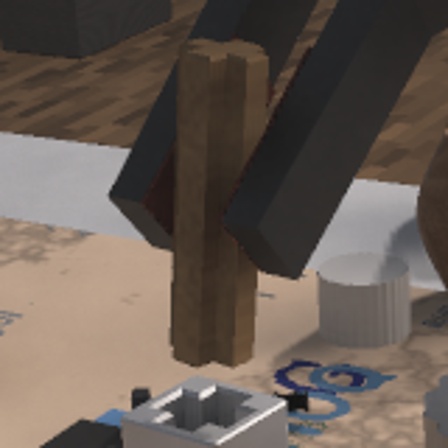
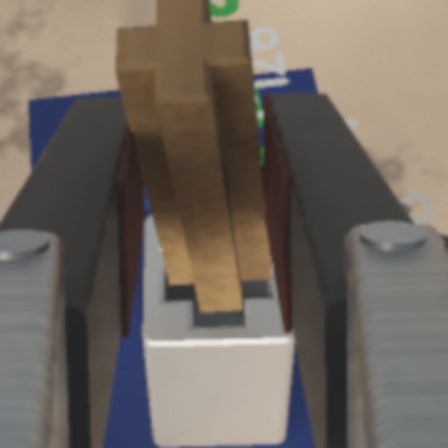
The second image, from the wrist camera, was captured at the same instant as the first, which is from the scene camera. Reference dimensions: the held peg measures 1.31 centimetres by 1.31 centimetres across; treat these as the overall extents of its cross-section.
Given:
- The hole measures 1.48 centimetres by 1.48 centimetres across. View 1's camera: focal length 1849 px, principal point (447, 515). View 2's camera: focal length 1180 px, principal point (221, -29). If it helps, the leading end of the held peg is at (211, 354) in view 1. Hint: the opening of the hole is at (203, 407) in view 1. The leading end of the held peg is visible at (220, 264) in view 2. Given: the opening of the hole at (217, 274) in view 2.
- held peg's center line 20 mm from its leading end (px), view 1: (216, 237)
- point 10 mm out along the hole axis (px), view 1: (199, 351)
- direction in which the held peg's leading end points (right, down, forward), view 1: [-0.10, 0.89, 0.45]
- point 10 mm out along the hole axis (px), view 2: (217, 235)
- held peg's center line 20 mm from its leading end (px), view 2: (207, 190)
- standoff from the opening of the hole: 0.0082 m
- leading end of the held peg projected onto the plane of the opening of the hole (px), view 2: (220, 295)
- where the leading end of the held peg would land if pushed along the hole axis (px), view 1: (214, 400)

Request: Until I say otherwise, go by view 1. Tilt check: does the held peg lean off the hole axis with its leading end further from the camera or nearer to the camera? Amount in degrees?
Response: 0°

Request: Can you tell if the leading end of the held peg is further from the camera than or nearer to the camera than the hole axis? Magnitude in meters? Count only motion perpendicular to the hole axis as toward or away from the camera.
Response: 0.0026 m further

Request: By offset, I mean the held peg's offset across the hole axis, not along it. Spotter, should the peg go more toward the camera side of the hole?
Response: Yes

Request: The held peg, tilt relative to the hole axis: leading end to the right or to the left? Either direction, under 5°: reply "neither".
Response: left

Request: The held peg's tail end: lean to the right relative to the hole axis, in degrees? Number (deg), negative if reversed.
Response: 6

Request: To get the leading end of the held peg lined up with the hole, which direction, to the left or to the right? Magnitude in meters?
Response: 0.0018 m left

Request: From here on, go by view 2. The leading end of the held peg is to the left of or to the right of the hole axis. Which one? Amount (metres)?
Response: 0.0004 m right

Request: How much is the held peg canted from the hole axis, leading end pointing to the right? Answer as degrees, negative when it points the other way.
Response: 4

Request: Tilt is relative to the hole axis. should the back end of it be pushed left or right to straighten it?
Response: right
